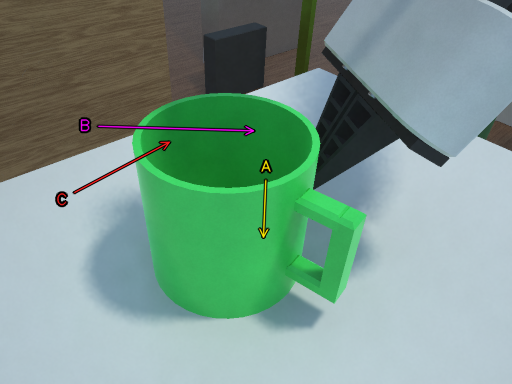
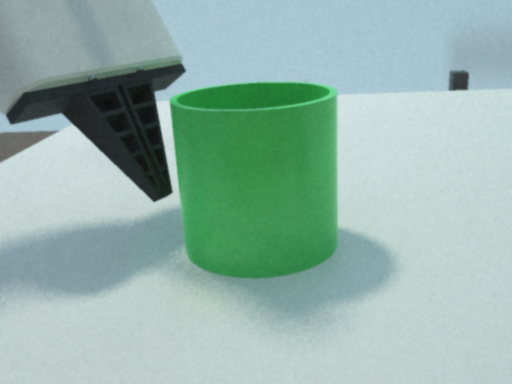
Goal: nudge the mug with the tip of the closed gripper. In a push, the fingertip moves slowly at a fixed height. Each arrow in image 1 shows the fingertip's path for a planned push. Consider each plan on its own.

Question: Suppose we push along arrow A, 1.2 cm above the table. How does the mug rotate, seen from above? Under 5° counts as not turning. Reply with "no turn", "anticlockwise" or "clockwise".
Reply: clockwise

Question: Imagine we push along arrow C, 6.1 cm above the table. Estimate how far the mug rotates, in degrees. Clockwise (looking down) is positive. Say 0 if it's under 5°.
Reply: 37
